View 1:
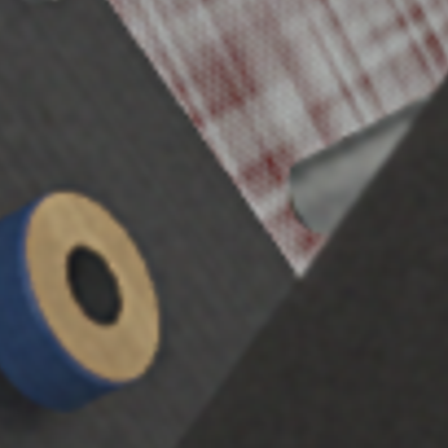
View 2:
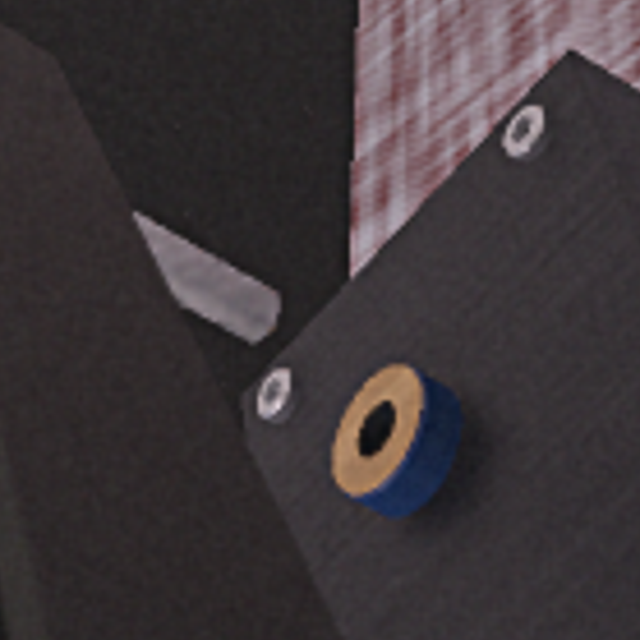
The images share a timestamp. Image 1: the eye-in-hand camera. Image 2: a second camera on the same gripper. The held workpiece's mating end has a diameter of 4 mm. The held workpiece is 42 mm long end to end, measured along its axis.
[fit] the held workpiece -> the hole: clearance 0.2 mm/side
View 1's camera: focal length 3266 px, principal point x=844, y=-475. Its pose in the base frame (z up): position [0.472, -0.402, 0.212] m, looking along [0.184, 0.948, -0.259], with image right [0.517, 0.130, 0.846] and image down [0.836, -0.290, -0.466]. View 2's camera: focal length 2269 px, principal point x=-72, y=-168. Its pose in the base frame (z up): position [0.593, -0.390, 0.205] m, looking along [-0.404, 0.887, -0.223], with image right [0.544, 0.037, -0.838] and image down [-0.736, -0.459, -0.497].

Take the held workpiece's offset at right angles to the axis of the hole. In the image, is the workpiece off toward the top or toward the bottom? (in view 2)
Top
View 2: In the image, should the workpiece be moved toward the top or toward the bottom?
Bottom
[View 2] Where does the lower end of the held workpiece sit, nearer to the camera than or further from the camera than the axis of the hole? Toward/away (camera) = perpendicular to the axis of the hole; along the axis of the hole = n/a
Further
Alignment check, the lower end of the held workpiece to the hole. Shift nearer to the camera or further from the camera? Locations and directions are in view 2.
Nearer
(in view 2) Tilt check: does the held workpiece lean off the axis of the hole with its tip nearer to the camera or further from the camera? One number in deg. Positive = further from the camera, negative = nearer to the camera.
0
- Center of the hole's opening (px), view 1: x=93, y=285
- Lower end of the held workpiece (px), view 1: x=304, y=203
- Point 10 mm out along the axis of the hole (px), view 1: x=255, y=202
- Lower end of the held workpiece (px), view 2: x=269, y=320
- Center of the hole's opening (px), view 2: x=376, y=429
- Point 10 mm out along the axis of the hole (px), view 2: x=263, y=367
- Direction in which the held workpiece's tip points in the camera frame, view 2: [0.84, 0.50, 0.22]
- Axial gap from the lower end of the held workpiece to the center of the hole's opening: 10.7 mm
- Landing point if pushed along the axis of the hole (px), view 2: x=389, y=387
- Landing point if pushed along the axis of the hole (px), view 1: x=133, y=290
